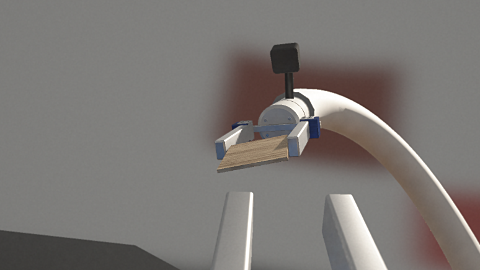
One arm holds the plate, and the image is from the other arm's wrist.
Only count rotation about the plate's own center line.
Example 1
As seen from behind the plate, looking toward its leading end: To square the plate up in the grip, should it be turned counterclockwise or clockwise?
counterclockwise
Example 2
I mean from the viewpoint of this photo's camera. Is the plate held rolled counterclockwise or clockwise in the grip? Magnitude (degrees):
5° counterclockwise
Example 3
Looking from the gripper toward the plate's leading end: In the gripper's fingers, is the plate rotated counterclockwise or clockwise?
clockwise
